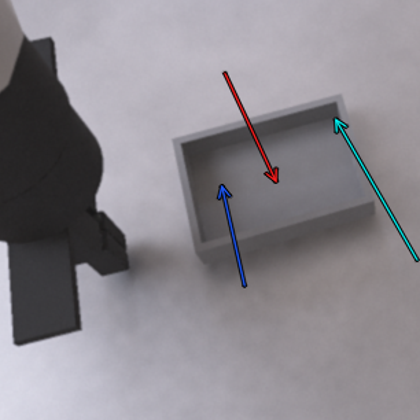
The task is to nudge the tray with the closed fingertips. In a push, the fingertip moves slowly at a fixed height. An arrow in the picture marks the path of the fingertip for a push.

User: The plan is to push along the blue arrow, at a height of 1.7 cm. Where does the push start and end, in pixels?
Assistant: From [244, 285] to [222, 186]

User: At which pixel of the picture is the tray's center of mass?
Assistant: [275, 179]

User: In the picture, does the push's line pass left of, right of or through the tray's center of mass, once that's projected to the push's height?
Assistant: Left of it

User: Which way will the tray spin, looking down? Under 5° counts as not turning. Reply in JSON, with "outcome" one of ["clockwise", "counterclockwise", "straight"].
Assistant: {"outcome": "clockwise"}
